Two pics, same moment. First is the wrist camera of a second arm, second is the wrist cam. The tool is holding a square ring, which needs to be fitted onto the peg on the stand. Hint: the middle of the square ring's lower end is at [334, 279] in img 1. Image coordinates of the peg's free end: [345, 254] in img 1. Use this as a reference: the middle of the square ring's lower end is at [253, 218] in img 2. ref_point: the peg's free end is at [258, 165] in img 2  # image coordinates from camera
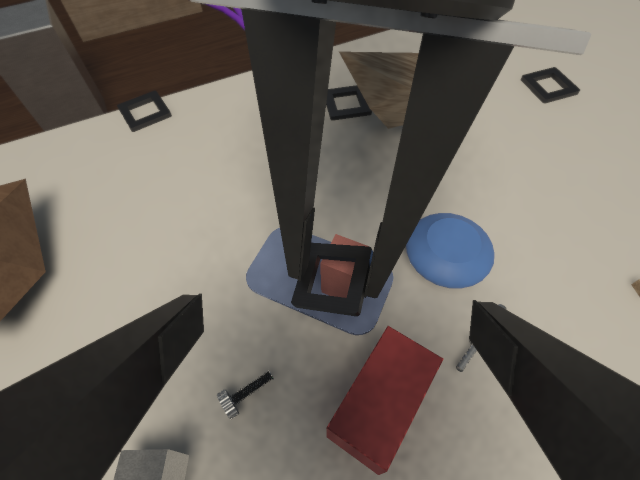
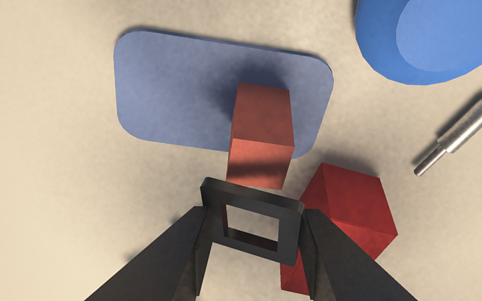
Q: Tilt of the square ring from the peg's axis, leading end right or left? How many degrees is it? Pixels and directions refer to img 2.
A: Right, 18°
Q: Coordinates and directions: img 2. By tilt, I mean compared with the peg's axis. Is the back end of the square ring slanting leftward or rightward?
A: It slants leftward.
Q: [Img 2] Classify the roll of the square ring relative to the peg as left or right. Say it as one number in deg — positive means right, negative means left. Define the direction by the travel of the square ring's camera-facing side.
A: -9
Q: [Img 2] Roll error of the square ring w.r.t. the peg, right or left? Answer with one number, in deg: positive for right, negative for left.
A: -9
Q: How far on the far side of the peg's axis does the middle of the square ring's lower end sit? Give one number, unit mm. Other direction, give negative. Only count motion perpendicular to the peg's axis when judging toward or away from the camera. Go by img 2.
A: +18.9
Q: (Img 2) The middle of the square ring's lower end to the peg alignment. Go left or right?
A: Right
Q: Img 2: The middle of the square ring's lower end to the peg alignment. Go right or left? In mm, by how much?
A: Right, 1.4 mm
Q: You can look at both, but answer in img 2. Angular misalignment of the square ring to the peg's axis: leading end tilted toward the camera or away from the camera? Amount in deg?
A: Toward, 6°
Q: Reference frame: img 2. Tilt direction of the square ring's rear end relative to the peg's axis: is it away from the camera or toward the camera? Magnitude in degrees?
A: Away, 6°
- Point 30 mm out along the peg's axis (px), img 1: [347, 222]
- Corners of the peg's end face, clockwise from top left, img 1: [335, 233], [370, 246], [356, 277], [320, 263]
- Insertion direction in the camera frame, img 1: [0.02, 0.54, 0.84]
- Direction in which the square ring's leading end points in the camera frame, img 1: [0.34, 0.49, 0.80]
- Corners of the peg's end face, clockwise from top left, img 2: [232, 138], [294, 147], [281, 190], [225, 182]
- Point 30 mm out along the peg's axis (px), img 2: [257, 237]
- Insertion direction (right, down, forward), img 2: [0.04, -0.64, 0.77]
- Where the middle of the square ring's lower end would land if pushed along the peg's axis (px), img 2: [254, 204]
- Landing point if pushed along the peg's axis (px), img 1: [334, 285]
